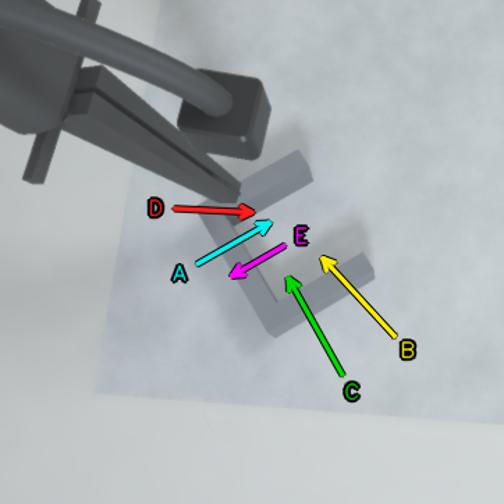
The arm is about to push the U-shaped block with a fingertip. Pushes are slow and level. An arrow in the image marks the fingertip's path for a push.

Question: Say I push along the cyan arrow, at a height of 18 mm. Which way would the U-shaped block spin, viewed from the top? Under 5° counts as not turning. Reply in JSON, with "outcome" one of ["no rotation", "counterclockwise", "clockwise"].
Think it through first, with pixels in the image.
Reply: The push goes from [197, 263] to [269, 223].
In the image, it goes mostly right.
The center of mass is at [274, 251].
The push's line passes above the center of mass.
Pushing right, above the center of mass, turns it clockwise.
Answer: {"outcome": "clockwise"}
